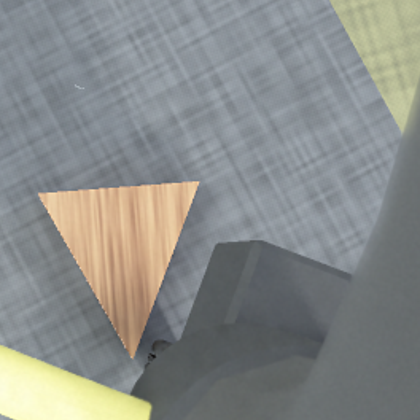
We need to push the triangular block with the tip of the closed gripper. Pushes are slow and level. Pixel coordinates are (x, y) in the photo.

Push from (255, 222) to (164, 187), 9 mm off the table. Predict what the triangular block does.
It slides, and turns counterclockwise by about 20° (seen from above).
